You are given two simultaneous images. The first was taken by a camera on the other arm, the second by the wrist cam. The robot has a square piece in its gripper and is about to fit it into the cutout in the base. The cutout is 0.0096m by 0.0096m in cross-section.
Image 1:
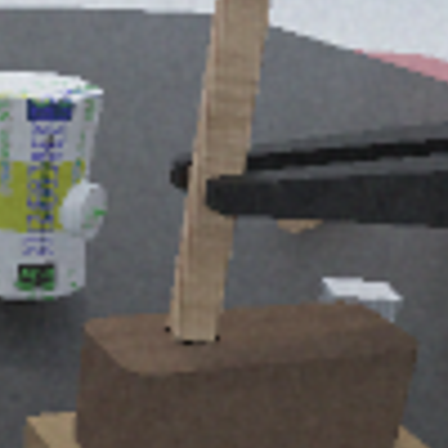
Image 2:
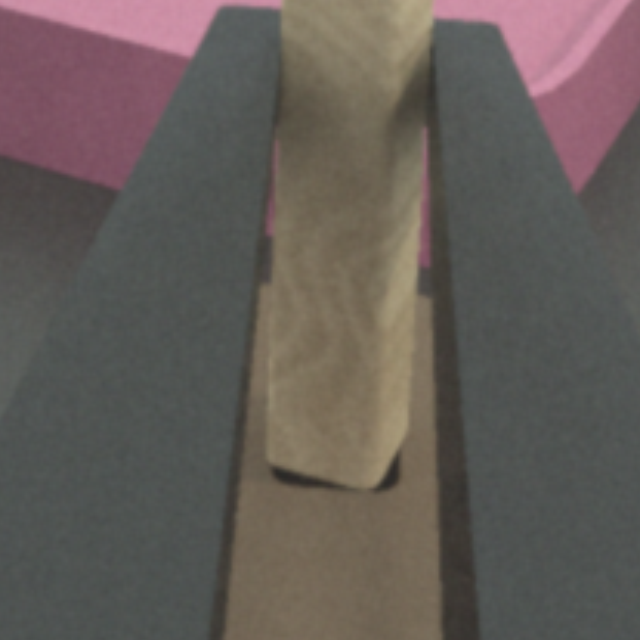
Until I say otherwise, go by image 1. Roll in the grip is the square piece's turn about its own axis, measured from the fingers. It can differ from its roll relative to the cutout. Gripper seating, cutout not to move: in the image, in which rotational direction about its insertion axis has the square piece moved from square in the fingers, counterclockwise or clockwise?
Clockwise
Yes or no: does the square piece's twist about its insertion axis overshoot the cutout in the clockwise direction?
Yes
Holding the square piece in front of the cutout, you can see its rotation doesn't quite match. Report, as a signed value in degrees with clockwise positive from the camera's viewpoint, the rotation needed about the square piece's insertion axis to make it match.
-19 degrees
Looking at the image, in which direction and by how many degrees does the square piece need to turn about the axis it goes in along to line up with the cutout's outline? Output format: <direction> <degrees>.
counterclockwise 19
